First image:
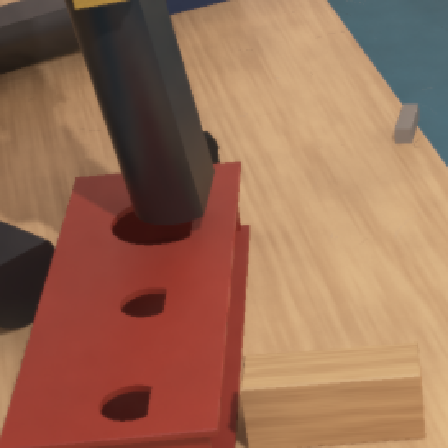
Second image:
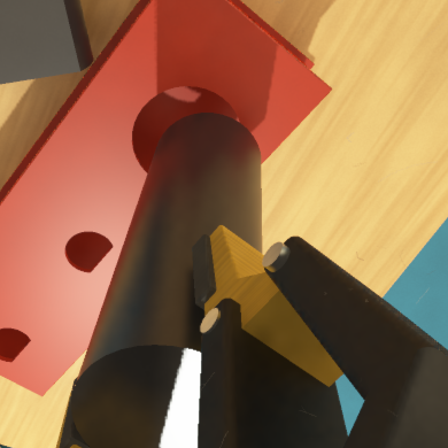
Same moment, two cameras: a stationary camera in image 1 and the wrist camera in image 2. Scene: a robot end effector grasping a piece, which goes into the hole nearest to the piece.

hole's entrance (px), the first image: (162, 219)
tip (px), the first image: (182, 196)
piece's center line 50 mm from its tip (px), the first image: (147, 82)
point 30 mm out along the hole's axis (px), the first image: (150, 149)
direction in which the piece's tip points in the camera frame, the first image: [0.19, 0.81, 0.56]
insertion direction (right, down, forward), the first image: [0.09, 0.87, 0.49]
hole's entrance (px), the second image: (186, 139)
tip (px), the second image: (207, 163)
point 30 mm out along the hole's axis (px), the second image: (190, 176)
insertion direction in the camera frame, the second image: [-0.02, -0.51, 0.86]
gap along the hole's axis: 8.8 mm
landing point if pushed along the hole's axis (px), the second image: (206, 152)
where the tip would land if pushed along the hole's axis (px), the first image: (185, 217)

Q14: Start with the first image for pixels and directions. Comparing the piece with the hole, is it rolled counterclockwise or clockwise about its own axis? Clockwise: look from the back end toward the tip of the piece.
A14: clockwise

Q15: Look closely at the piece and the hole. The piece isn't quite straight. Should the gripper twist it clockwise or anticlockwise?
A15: anticlockwise

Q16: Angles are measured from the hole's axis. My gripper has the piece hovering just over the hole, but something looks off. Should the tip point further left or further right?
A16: Further left.

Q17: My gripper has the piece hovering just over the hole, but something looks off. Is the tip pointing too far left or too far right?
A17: Too far right.

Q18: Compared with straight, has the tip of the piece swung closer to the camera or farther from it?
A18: farther

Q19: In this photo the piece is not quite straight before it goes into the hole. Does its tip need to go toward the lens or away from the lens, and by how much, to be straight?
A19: Toward the lens, 3.7°
